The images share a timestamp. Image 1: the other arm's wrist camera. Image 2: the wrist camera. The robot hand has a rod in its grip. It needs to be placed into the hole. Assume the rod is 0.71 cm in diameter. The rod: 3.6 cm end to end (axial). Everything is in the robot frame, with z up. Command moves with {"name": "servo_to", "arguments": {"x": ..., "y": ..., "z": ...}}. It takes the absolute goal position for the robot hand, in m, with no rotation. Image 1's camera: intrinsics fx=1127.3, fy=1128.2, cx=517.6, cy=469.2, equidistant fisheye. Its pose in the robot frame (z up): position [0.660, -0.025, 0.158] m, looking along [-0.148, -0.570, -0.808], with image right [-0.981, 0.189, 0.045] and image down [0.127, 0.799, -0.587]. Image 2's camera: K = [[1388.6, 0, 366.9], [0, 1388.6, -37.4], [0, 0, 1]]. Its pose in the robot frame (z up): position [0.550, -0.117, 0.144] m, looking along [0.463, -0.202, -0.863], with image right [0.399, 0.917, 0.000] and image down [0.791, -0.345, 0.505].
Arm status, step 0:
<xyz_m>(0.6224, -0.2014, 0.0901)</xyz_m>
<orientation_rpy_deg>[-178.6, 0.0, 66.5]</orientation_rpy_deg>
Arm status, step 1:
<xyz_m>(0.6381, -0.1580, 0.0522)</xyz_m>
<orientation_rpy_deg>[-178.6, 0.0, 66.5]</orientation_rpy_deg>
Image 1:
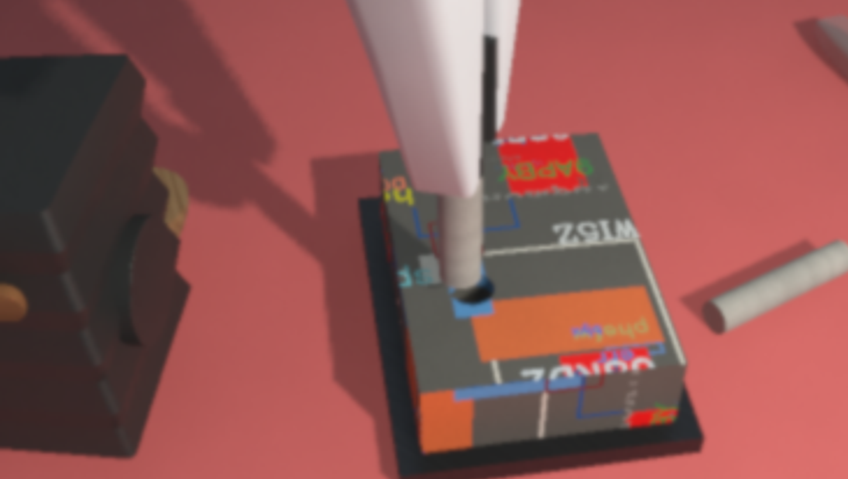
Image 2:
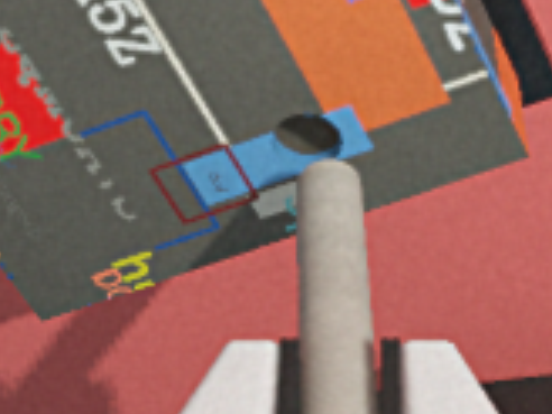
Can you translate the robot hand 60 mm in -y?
{"name": "servo_to", "arguments": {"x": 0.6381, "y": -0.2180, "z": 0.0522}}
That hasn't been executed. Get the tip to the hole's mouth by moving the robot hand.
{"name": "servo_to", "arguments": {"x": 0.6357, "y": -0.1596, "z": 0.0465}}
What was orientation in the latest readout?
[-178.6, 0.0, 66.5]
